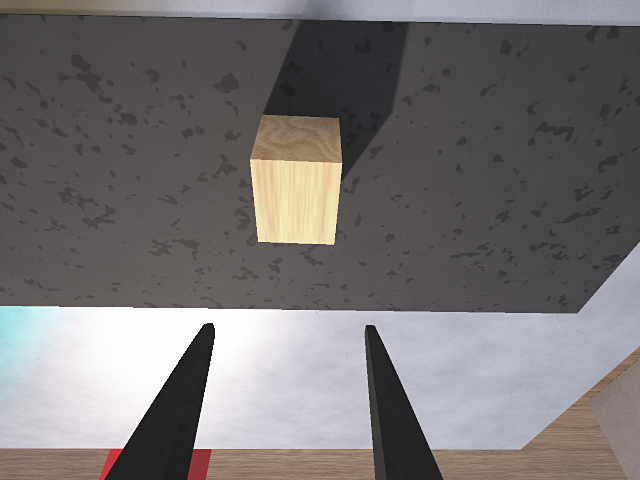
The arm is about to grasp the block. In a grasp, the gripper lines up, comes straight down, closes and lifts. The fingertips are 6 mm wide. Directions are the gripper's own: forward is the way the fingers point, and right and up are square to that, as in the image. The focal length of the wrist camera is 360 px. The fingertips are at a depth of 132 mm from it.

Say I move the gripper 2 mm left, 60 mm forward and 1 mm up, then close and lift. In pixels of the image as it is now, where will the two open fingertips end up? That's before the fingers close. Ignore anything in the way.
(236, 219) and (350, 220)

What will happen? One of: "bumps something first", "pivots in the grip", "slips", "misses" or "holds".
misses

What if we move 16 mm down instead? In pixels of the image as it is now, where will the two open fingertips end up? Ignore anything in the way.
(222, 349) and (361, 350)

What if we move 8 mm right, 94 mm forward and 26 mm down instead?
(269, 217) and (360, 218)

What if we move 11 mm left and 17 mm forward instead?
(196, 290) and (334, 292)

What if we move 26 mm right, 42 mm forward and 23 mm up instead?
(289, 206) and (424, 207)

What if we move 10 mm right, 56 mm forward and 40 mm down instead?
(267, 279) and (366, 280)

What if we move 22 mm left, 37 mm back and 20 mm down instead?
(132, 458) and (301, 459)

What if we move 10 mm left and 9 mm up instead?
(181, 311) and (339, 313)

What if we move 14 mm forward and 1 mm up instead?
(221, 294) and (362, 296)
